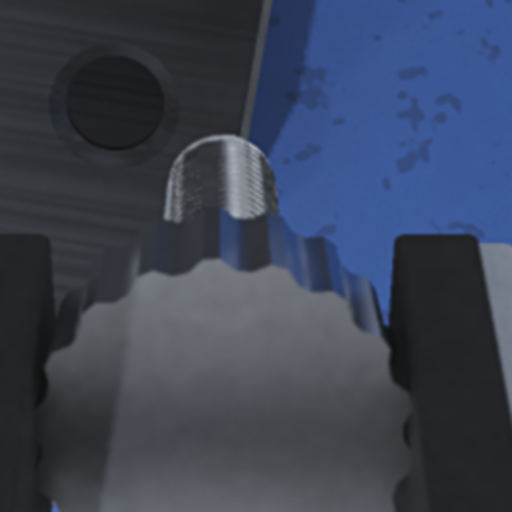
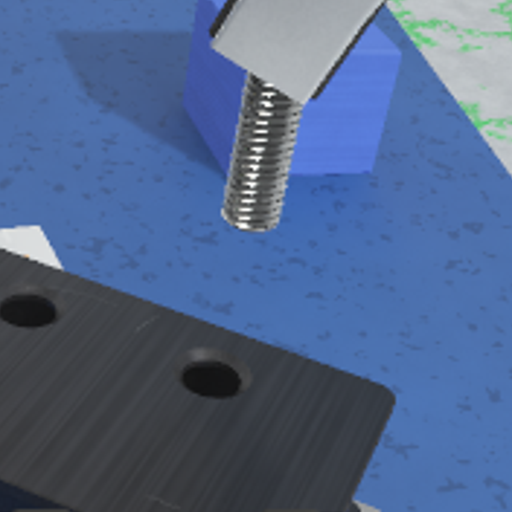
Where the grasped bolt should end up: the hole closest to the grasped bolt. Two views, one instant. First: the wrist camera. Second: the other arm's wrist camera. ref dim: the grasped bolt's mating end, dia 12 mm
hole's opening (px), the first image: (114, 106)
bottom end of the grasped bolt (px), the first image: (222, 184)
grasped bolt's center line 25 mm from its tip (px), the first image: (222, 268)
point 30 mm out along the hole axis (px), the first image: (97, 181)
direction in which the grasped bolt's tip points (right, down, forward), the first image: [0.00, -0.20, 0.98]
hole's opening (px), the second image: (212, 372)
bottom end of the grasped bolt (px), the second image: (249, 218)
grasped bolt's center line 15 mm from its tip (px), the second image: (262, 153)
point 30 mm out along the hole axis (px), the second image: (235, 253)
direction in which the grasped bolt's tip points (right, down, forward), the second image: [-0.12, 0.80, 0.59]
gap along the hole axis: 30.2 mm
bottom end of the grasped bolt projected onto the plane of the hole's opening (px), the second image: (226, 336)
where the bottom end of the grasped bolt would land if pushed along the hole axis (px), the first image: (222, 108)

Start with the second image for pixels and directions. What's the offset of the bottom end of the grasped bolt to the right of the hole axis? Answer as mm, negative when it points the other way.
1.6

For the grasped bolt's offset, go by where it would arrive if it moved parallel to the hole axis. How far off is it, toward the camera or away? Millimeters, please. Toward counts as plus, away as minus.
-13.6 mm

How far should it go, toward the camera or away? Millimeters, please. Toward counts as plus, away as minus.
+13.6 mm
